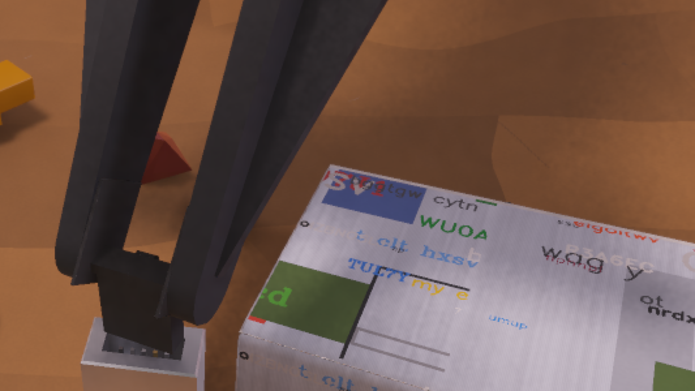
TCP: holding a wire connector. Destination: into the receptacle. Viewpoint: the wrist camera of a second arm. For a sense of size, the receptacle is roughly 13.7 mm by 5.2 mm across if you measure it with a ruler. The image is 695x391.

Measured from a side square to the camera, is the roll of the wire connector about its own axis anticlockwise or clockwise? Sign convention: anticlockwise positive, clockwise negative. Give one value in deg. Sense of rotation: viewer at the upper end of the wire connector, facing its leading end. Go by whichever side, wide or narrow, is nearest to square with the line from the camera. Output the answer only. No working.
-30
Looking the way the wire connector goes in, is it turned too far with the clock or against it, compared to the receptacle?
With it
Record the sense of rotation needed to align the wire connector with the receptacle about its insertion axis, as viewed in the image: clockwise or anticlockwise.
anticlockwise
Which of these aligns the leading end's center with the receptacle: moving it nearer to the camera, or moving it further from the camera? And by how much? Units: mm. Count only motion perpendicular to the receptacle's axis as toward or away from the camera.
nearer, 0.2 mm
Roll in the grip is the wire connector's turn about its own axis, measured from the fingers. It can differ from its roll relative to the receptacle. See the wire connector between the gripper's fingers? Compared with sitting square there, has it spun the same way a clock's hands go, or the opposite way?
It has spun the opposite way to a clock's hands, by 2°.
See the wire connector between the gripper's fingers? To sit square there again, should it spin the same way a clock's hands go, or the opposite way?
It should spin the same way as a clock's hands, by 2°.
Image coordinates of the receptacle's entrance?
(143, 344)
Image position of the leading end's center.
(143, 335)
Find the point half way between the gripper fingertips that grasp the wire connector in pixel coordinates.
(132, 297)
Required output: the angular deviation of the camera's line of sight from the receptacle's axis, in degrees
43°
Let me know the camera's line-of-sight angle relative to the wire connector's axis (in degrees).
44°
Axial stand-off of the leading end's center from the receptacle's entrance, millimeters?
2.1 mm
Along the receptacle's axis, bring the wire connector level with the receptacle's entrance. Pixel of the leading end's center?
(144, 343)
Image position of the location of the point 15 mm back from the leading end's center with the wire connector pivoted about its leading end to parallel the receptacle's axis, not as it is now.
(140, 270)
